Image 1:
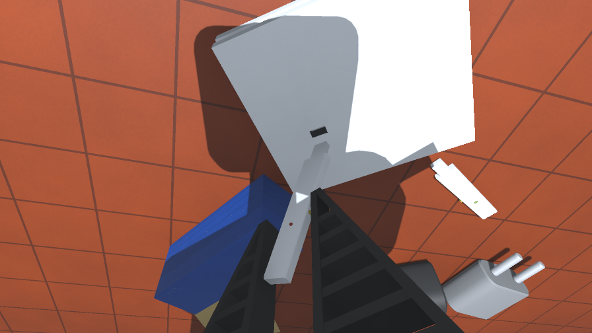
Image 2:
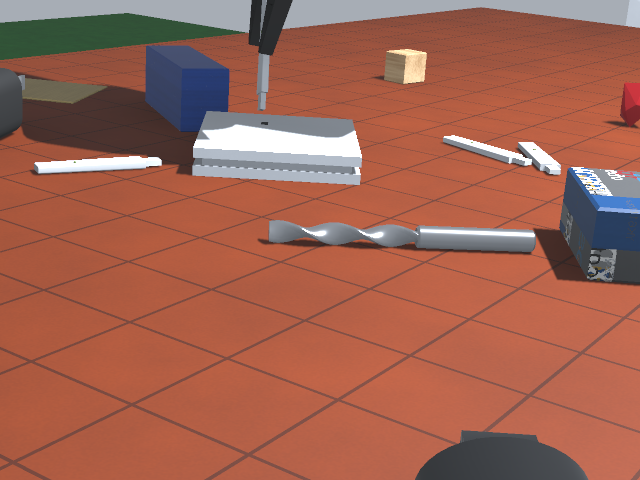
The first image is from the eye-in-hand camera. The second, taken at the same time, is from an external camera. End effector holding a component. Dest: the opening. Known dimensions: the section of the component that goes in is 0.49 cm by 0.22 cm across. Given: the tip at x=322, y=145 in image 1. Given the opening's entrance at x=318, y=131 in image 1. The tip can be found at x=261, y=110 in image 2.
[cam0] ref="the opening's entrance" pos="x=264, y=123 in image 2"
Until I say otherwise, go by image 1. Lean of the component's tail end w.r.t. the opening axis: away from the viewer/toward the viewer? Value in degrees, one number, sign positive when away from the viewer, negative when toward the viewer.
4.0
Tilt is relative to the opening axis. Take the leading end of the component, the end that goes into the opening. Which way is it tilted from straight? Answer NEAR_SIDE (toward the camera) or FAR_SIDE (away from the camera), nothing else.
NEAR_SIDE
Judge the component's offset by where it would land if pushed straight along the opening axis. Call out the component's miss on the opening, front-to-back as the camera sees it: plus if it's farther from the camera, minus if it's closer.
+2 mm
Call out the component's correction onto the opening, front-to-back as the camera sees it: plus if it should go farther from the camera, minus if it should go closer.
-2 mm
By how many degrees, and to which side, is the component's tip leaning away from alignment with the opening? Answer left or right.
20.1 degrees, right
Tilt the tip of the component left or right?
Left
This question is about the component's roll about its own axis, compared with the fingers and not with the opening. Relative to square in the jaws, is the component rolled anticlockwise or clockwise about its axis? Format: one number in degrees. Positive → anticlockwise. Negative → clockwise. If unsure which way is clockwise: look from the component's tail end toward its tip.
-1.0
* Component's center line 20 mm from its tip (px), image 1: x=307, y=189
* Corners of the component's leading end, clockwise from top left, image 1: x=314, y=145, x=326, y=140, x=329, y=145, x=318, y=149
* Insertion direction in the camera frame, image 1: [-0.05, -0.63, 0.78]
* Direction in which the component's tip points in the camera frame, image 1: [0.28, -0.70, 0.65]
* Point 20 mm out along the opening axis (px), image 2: x=266, y=78
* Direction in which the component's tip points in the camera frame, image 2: [-0.05, 1.00, -0.04]
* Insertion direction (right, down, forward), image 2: [-0.07, 0.95, 0.31]
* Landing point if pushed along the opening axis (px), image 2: x=260, y=123
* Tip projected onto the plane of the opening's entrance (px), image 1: x=320, y=135
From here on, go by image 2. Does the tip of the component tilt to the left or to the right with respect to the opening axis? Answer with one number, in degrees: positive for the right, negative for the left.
0.0
